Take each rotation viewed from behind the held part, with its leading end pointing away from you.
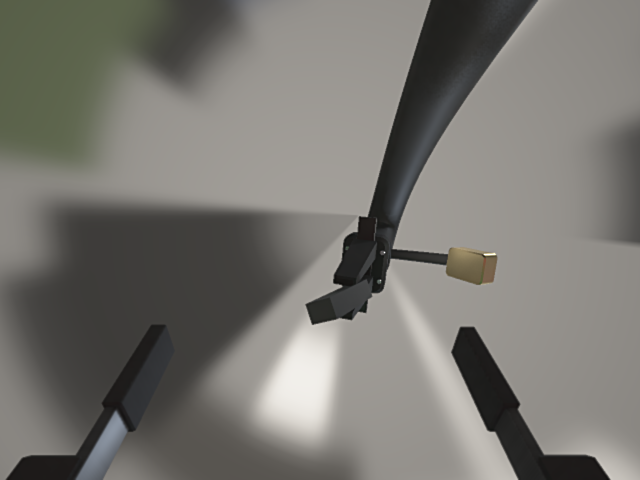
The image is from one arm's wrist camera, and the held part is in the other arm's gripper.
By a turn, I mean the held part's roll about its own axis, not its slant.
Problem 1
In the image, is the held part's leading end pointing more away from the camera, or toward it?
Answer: toward
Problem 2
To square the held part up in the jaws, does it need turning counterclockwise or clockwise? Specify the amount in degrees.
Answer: counterclockwise, 27 deg
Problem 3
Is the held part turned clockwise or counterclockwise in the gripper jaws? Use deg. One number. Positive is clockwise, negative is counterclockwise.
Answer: 27
